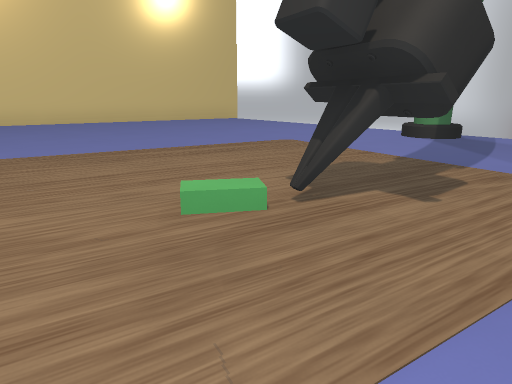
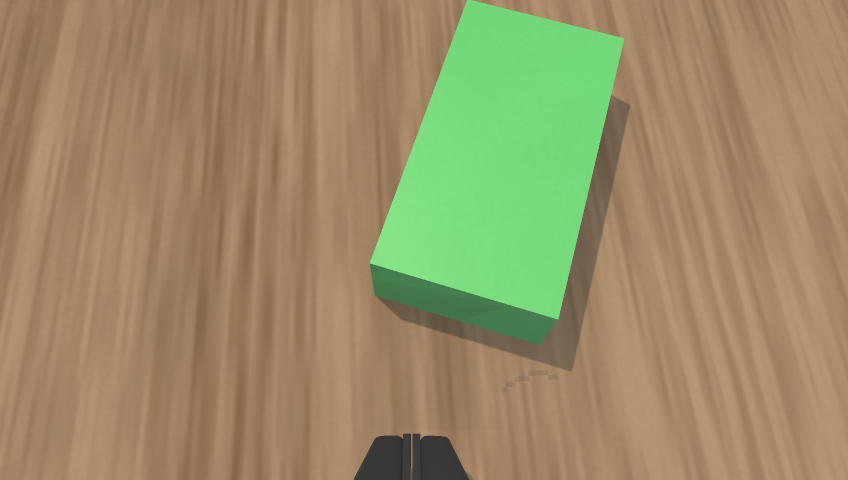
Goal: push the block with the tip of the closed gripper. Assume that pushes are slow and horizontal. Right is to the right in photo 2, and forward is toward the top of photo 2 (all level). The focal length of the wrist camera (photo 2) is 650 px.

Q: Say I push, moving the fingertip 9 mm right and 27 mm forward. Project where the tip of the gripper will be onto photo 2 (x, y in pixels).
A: [479, 239]

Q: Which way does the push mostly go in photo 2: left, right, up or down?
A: up

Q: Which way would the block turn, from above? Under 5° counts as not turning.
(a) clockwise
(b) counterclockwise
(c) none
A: c

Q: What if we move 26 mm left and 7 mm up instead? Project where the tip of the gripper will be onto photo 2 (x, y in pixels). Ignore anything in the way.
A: [172, 440]

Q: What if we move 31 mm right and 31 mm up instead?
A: [823, 405]
